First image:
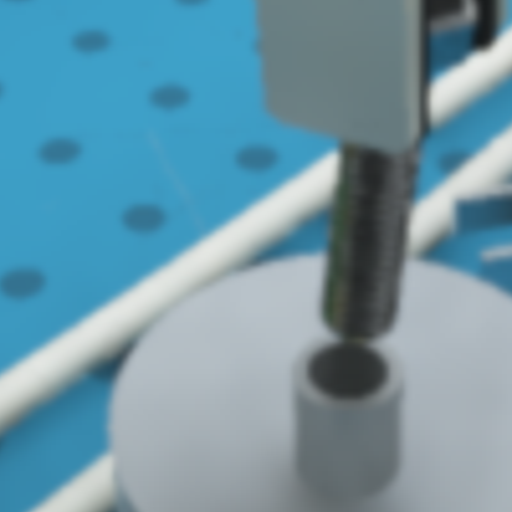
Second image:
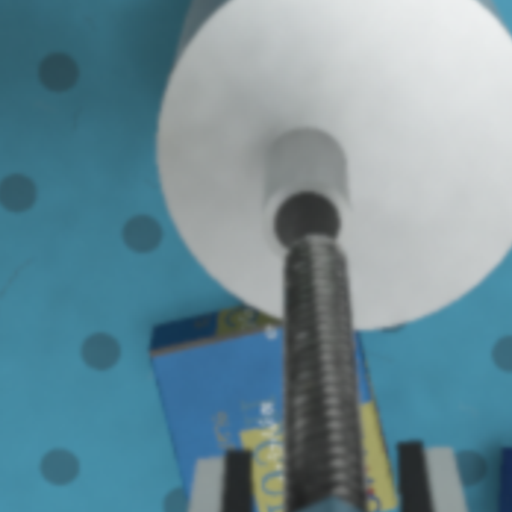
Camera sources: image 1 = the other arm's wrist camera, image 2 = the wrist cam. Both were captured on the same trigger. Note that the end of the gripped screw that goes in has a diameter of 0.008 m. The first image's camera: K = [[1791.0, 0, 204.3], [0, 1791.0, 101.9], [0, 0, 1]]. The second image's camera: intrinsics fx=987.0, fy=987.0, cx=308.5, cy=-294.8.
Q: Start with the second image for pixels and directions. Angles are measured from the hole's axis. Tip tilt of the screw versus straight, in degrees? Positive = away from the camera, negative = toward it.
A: -5°

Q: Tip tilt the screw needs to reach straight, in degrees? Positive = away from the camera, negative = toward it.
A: +5°

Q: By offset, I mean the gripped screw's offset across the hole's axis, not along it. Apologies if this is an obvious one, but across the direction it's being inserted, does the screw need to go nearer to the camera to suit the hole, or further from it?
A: nearer

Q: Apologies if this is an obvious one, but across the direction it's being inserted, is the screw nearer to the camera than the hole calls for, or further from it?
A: further

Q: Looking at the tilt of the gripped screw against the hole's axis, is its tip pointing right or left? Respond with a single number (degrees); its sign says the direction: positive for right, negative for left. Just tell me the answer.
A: 0

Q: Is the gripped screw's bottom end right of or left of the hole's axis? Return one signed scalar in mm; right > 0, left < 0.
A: 0.9

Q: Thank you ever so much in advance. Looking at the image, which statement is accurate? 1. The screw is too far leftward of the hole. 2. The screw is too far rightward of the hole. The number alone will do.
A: 2
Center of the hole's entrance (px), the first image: (348, 370)
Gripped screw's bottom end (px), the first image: (357, 317)
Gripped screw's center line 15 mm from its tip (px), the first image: (372, 206)
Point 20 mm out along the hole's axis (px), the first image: (348, 220)
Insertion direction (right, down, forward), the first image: [0.04, 0.81, 0.58]
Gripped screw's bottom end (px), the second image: (315, 263)
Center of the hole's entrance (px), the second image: (307, 223)
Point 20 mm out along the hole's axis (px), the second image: (309, 337)
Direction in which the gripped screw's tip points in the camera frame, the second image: [-0.03, -0.17, 0.98]
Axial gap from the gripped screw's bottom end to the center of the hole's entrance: 6.9 mm
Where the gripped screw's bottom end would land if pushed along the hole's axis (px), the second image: (314, 228)
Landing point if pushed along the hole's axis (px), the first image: (357, 367)

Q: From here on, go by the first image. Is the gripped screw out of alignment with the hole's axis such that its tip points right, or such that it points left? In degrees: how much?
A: 5 degrees left

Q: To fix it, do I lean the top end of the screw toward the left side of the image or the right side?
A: Left side
